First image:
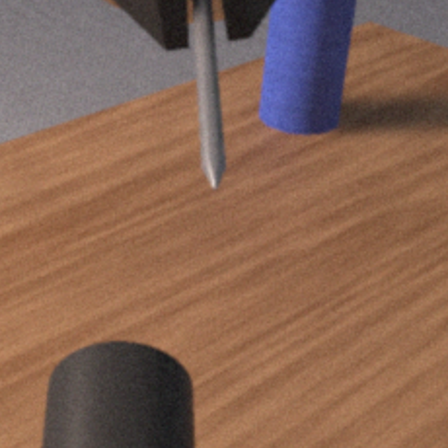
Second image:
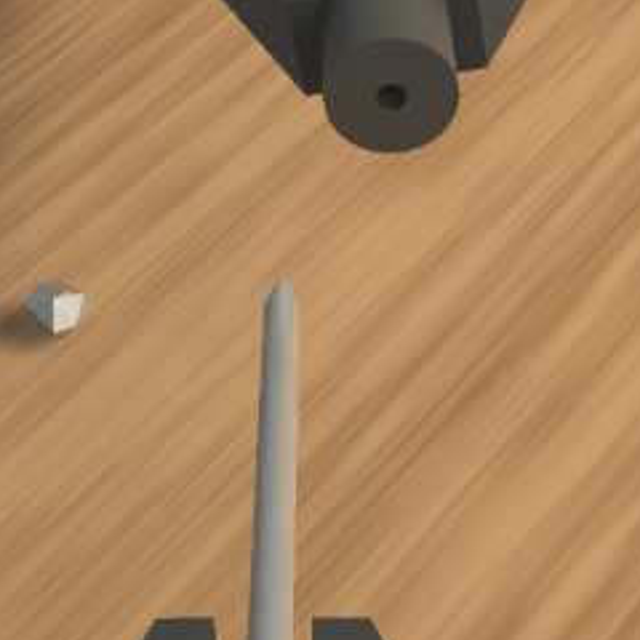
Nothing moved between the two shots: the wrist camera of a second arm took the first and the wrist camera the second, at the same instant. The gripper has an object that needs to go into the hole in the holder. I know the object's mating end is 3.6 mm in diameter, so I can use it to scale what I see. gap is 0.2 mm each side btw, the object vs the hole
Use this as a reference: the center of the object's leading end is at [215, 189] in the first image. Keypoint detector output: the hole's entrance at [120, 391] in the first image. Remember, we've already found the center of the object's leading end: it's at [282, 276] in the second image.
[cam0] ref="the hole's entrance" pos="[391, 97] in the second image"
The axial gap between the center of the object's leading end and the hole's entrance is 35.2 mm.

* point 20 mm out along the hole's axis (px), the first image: [124, 274]
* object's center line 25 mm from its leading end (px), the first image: [208, 93]
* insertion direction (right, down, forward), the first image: [0.00, 0.63, -0.78]
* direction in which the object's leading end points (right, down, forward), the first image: [0.00, 0.63, -0.78]
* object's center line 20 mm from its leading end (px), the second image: [277, 412]
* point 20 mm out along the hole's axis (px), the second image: [398, 191]
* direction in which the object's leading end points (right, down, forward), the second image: [0.02, -0.57, 0.82]
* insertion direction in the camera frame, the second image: [0.02, -0.57, 0.82]
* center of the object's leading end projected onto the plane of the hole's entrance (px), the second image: [288, 97]
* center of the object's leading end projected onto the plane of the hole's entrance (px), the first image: [229, 378]
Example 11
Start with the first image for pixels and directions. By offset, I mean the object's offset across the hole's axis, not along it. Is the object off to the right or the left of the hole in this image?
The right
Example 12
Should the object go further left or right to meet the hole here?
left
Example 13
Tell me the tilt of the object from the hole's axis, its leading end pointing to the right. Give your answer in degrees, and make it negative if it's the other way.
0.0
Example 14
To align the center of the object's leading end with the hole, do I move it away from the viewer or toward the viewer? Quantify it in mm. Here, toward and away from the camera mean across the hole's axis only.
2.0 mm away
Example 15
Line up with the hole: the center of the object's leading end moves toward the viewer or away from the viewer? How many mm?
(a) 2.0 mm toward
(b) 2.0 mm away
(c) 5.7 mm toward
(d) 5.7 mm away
b
